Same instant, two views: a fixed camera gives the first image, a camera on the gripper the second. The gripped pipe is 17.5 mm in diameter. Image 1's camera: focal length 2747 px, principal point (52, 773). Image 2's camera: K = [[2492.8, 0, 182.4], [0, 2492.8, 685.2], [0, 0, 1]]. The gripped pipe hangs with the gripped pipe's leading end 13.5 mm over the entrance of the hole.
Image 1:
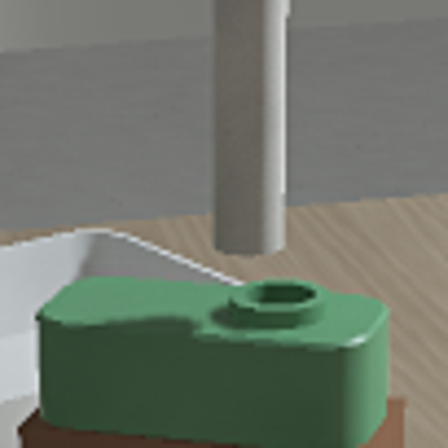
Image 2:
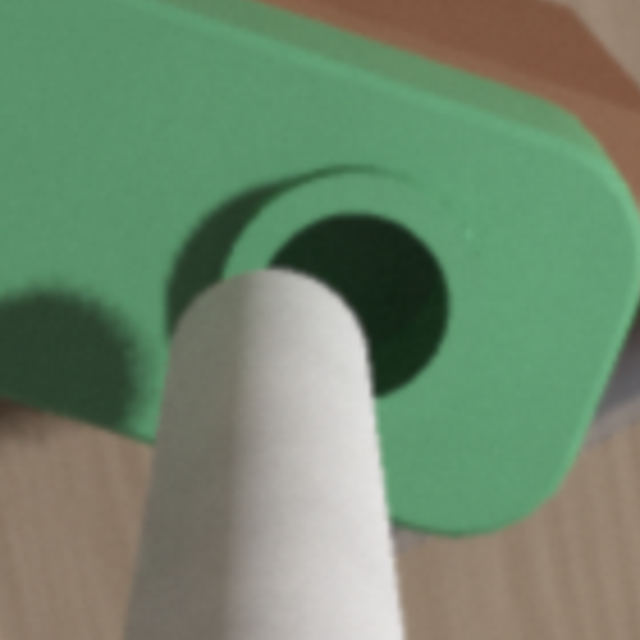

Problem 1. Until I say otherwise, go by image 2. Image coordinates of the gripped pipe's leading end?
(267, 368)

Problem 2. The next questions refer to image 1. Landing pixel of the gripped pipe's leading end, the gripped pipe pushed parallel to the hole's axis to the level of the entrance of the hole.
(248, 298)

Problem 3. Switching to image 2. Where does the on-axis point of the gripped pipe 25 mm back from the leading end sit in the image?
(265, 448)

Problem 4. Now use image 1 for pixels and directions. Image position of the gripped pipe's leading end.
(248, 245)

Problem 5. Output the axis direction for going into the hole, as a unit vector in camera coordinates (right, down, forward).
[0.04, 0.88, 0.47]

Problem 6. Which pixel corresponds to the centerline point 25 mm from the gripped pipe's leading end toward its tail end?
(248, 144)

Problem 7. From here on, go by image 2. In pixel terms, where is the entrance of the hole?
(353, 308)

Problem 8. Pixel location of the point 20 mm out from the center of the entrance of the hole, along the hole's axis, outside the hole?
(357, 361)

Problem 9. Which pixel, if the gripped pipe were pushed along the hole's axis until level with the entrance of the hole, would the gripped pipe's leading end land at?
(269, 332)

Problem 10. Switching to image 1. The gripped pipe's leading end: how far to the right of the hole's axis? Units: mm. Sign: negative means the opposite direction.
-7.7

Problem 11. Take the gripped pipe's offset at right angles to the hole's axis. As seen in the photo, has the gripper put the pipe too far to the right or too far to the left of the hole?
It has put it too far to the left.

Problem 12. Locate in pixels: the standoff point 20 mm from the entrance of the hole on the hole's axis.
(279, 215)

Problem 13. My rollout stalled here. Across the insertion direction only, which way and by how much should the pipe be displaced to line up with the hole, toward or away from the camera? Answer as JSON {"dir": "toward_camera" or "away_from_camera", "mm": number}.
{"dir": "away_from_camera", "mm": 2.6}

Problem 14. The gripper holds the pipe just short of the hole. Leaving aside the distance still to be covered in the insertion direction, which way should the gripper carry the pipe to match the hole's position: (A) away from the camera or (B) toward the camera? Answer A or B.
A

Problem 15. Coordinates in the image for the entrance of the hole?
(279, 294)

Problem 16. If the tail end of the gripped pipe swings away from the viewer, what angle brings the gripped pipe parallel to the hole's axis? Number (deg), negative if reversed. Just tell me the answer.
+0.4

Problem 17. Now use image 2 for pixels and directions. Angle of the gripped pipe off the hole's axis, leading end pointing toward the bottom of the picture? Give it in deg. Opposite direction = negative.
-0.4
